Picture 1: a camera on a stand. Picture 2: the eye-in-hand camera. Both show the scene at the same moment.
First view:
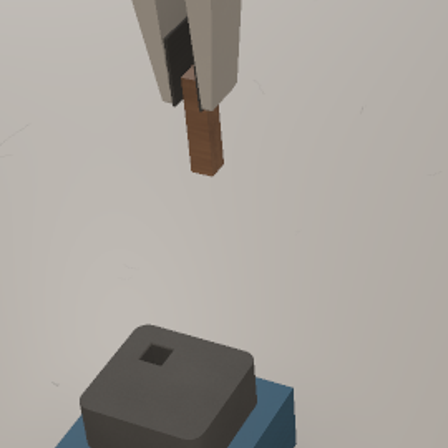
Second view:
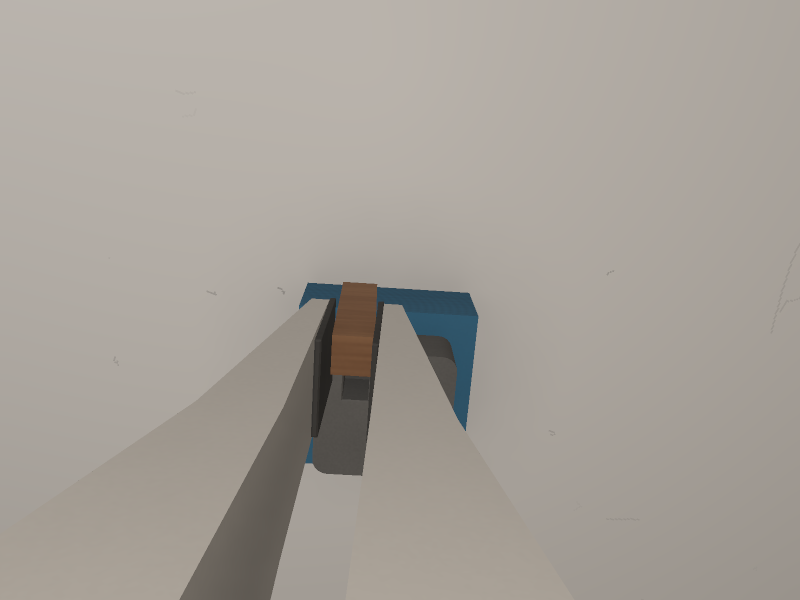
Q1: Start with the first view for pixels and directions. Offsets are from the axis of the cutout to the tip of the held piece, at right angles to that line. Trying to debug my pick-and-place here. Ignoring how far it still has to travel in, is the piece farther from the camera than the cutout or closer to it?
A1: Farther

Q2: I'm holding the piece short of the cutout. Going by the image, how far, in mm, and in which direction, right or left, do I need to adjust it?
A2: 23.2 mm, left

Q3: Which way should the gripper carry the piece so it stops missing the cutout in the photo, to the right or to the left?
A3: It should carry it to the left.
